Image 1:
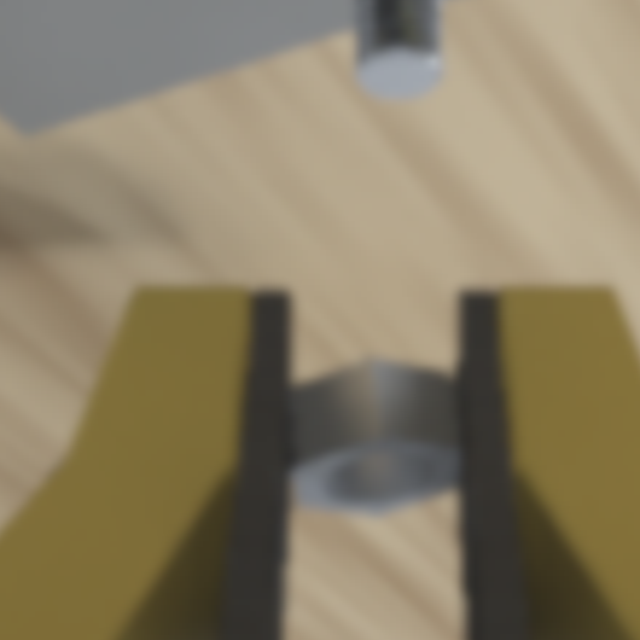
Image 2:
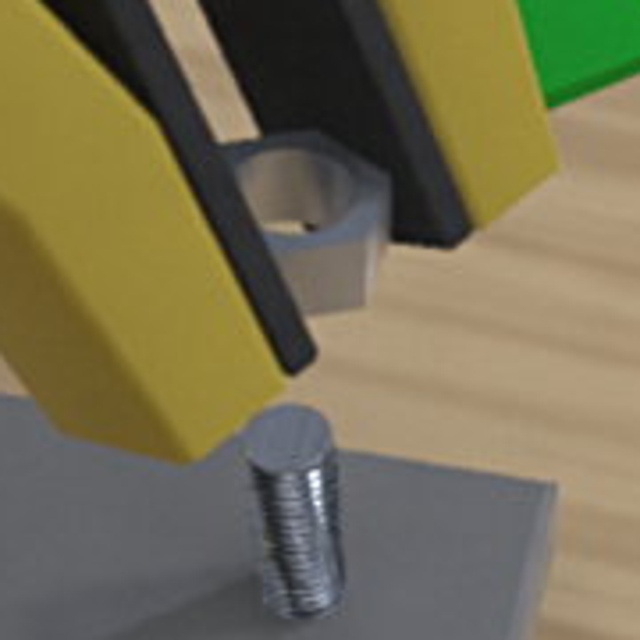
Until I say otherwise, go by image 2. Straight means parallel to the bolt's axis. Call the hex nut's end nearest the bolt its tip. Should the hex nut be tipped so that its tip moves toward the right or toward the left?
Its tip should move toward the right.

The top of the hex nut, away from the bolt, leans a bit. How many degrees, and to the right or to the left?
5° to the right

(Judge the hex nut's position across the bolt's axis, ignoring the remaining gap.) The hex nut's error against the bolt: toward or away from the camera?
Toward

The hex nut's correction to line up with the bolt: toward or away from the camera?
Away

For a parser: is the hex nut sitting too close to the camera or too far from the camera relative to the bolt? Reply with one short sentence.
It is too close to the camera.

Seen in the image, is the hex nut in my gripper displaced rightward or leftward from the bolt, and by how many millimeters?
Rightward, 1.3 mm

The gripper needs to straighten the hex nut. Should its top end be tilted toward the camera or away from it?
toward

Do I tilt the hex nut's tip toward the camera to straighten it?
No.

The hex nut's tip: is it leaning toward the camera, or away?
toward
